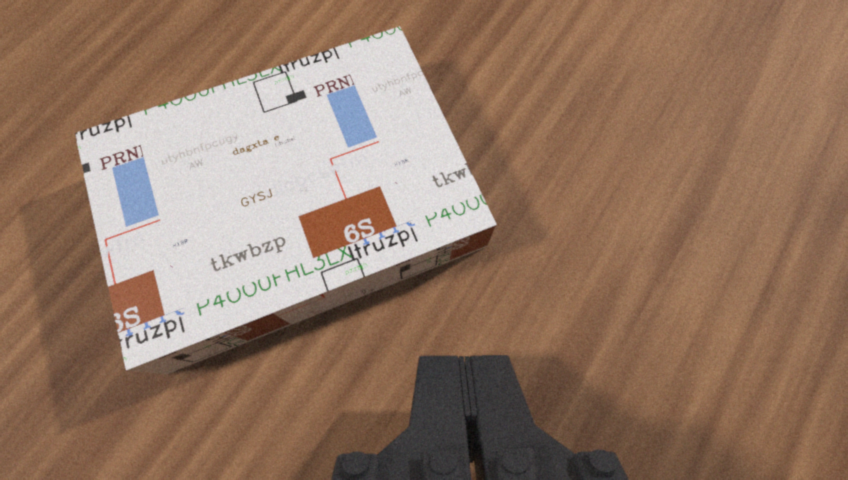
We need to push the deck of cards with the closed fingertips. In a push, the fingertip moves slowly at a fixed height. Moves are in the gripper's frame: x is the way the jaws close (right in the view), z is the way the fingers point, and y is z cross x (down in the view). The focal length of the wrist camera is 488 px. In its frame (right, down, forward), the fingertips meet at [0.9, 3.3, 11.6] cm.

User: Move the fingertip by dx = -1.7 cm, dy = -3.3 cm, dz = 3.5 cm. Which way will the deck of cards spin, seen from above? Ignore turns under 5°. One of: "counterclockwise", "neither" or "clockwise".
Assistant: counterclockwise

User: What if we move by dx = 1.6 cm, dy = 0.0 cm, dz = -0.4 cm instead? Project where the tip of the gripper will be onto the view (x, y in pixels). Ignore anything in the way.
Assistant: [533, 390]

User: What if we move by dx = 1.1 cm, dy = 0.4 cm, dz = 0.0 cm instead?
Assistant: [506, 391]

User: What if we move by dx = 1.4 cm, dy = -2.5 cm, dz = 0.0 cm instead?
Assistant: [531, 291]

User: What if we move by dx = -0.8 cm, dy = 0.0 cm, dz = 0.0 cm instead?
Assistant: [429, 379]
